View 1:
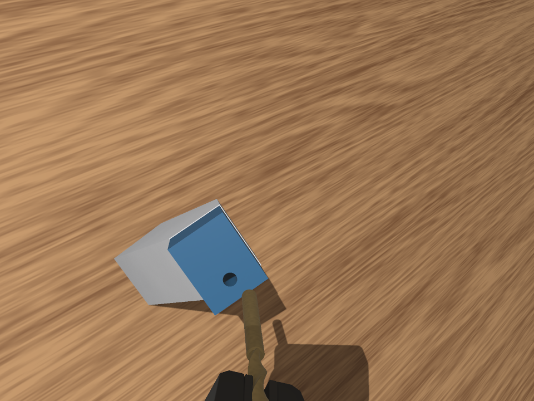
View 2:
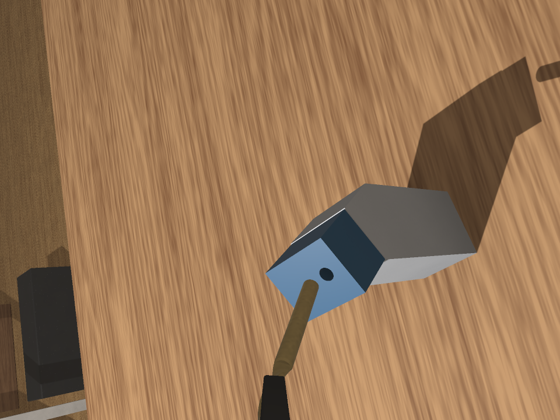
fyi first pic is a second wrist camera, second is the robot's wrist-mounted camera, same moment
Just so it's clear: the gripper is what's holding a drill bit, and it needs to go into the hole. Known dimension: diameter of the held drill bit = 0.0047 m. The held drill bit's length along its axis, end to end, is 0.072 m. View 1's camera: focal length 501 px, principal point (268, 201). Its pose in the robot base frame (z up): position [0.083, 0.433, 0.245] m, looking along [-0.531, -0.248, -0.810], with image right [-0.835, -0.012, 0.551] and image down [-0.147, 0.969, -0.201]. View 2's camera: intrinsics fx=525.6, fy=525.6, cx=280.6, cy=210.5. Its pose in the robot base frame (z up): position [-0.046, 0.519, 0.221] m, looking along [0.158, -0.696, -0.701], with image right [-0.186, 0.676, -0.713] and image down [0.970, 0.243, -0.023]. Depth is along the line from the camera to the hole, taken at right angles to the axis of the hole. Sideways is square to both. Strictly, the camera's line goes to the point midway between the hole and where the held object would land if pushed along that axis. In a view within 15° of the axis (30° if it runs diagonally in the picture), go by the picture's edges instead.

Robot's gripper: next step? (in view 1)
Tilt the drill bit's rear end 6.7 degrees right and 9.8 degrees toward the camera, pivoting on its leading end. Move the drill bit 4.3 mm left and 3.2 mm toward the camera. Then slide it straight in.
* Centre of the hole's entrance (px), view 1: (230, 279)
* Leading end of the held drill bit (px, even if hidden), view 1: (249, 295)
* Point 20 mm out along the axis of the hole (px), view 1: (234, 296)
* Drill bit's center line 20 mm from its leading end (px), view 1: (252, 329)
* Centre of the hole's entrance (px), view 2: (326, 274)
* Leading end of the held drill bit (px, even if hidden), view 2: (311, 285)
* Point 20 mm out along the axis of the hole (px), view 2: (299, 310)
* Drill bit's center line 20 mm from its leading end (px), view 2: (295, 330)
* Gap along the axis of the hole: 13.8 mm
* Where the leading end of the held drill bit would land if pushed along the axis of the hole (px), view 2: (329, 261)
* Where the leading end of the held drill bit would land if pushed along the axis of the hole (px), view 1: (244, 283)
